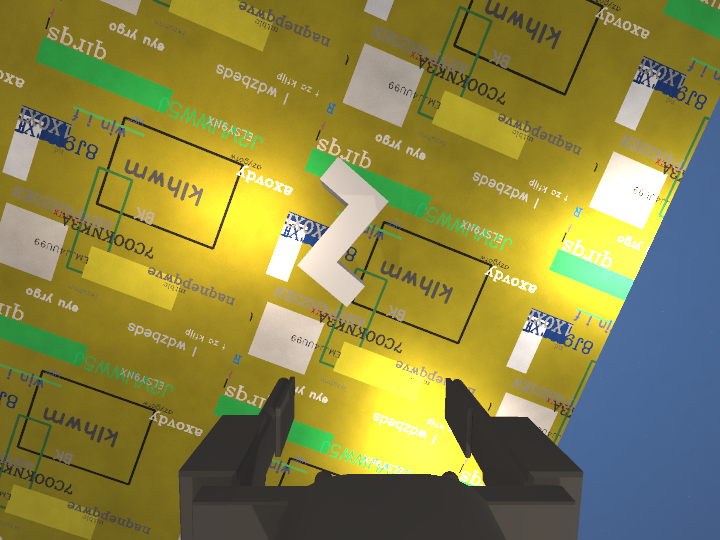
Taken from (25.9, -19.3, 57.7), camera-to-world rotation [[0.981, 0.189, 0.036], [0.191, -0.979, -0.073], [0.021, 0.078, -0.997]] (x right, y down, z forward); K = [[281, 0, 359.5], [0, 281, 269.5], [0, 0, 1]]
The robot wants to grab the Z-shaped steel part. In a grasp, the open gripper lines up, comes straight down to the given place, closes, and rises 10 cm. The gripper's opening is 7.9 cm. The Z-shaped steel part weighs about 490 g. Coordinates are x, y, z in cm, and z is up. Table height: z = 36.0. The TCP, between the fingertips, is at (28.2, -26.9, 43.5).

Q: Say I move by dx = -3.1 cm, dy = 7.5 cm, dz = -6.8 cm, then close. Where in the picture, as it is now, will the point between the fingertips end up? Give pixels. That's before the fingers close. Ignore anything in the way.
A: (343, 246)

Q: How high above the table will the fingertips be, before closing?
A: 0.7 cm

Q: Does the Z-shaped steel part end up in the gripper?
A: Yes

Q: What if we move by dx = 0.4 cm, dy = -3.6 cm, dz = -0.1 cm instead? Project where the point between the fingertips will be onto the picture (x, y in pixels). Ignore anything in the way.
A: (363, 460)
